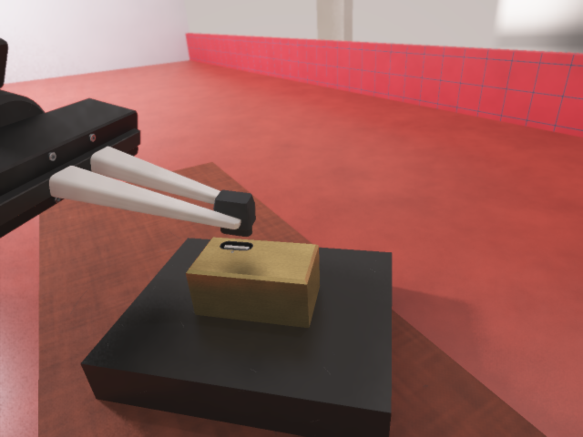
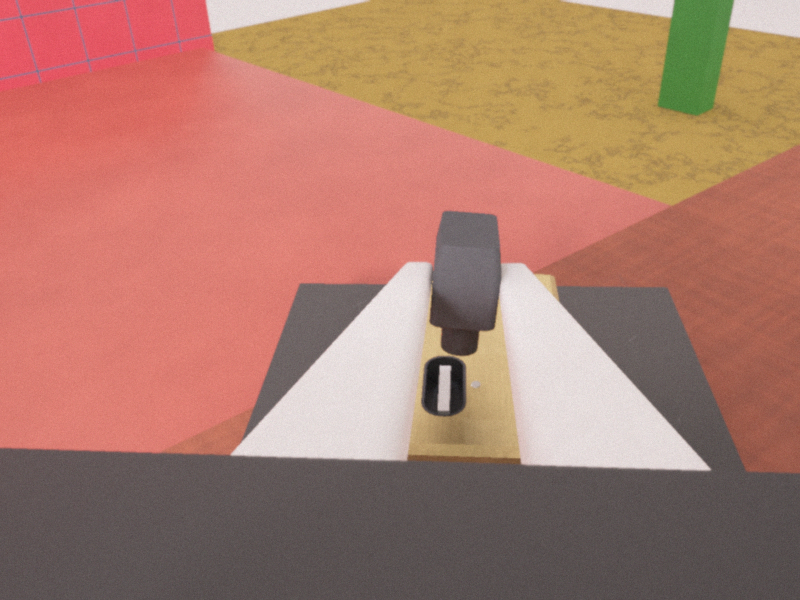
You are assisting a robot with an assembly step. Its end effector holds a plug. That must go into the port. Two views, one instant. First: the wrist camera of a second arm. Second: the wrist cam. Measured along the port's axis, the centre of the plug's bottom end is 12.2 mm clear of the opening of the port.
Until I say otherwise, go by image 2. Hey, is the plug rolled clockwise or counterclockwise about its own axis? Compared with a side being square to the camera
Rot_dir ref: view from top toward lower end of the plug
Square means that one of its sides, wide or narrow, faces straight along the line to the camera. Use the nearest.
counterclockwise
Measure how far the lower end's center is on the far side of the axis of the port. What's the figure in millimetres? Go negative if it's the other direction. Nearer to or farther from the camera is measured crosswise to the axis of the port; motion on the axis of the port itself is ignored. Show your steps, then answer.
Image 2: lower end at x=459, y=333, port at x=444, y=384
Image 1: lower end at x=236, y=231, port at x=236, y=245
Let g be the gap along the axis, d the offset away from image 2's camera, and s the offset to the right in image 2
s ≈ 3.2 mm
In image 2 it looks 11.1 mm out along the axis: 0.77 g + 0.63 d - 0.01 s = 11.1
In image 1 it looks 1.3 mm across the axis (right is positive): 0.92 d - 0.39 s = 1.3
Solving: g = 12.2 mm, d = 2.8 mm
So: 2.8
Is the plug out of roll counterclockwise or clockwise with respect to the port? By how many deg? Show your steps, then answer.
Across its lower end, its midline runs from x=441, y=331 to x=477, y=334
Matched to the port, that would run from x=441, y=331 to x=477, y=334
So it's rolled about 0°
So: 0°
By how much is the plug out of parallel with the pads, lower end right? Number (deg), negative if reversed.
-5
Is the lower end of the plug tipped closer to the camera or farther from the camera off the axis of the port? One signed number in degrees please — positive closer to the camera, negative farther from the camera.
5
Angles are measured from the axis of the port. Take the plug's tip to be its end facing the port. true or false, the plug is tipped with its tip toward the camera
true
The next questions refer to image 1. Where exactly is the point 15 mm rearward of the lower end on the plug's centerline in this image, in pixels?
x=234, y=210
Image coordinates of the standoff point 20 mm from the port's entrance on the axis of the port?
x=232, y=217
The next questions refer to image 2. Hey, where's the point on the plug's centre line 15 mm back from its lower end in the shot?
x=465, y=270
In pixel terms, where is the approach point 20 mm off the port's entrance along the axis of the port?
x=444, y=309
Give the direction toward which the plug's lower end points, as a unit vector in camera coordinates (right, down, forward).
[-0.05, 0.88, 0.47]
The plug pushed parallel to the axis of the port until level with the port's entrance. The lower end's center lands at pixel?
x=458, y=376
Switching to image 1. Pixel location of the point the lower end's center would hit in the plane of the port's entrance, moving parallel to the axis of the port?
x=239, y=248
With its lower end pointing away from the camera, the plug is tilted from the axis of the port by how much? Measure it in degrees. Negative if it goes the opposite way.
6
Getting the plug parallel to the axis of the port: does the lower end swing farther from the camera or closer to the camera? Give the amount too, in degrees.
6° closer
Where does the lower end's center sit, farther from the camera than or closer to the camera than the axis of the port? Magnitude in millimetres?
4.0 mm closer
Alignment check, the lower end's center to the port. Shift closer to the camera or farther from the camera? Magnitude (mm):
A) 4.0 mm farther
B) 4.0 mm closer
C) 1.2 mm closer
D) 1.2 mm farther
A
